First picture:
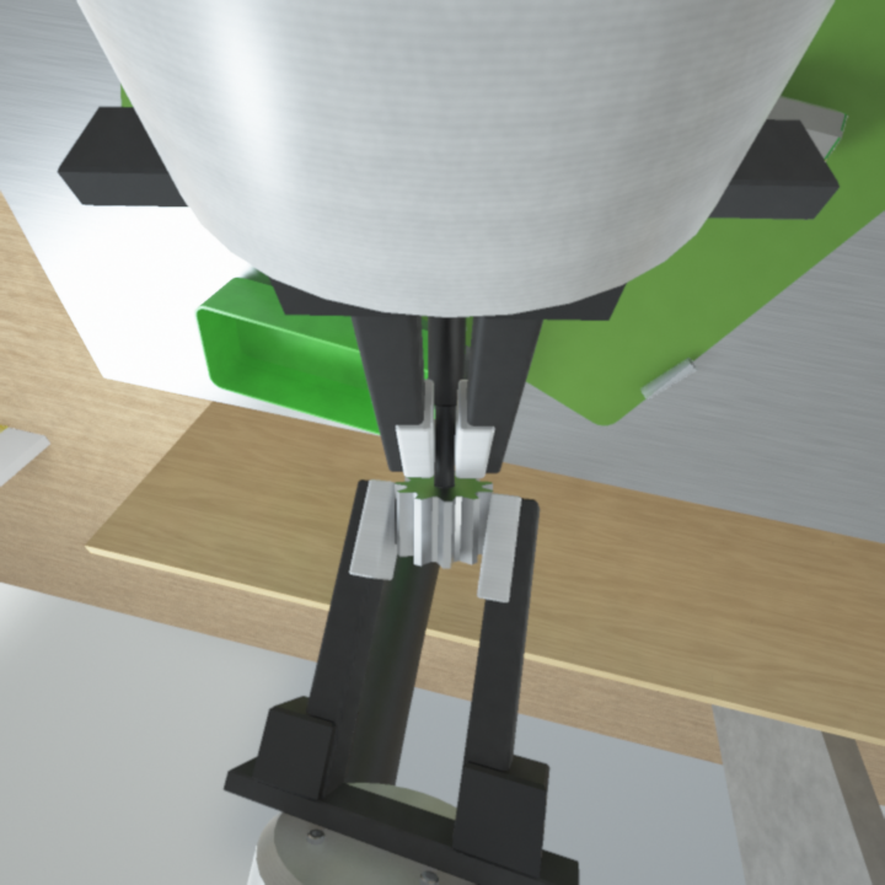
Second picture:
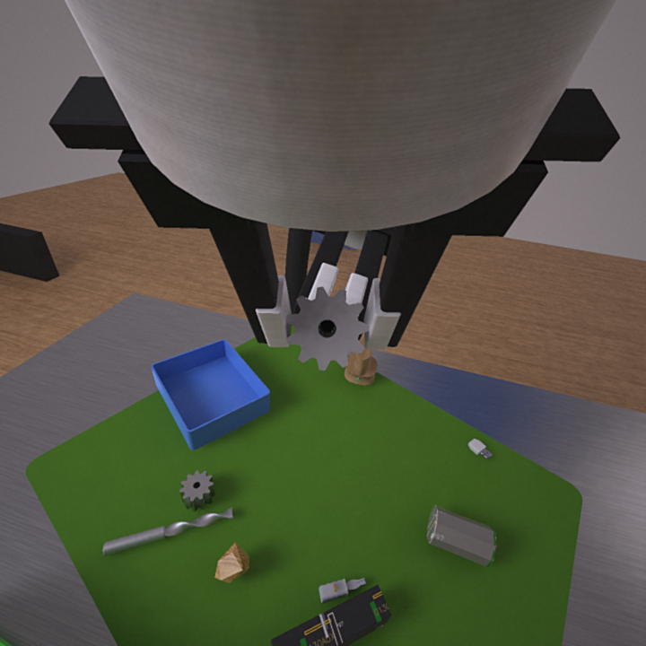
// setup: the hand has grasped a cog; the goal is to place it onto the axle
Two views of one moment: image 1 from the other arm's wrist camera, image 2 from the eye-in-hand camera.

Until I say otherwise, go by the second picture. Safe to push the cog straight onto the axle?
Yes. It's lined up and straight, so slide it straight on.

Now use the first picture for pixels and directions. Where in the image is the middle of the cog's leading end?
(444, 485)

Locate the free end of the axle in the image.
(444, 484)

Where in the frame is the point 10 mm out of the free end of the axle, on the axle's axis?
(443, 511)

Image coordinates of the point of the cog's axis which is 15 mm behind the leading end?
(443, 524)

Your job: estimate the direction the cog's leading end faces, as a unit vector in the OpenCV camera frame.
[0.02, -0.98, -0.21]

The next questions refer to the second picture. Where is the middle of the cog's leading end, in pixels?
(327, 325)

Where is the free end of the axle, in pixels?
(327, 325)

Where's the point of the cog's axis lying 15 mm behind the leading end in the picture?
(327, 327)

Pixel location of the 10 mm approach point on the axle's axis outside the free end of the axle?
(327, 326)

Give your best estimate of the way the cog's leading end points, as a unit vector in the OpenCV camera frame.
[0.01, -0.05, 1.00]

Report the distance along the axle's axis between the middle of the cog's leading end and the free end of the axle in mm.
0.2 mm

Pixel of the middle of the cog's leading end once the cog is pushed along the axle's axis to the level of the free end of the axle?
(327, 325)

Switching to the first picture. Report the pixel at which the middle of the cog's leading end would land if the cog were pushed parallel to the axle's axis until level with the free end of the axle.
(444, 484)
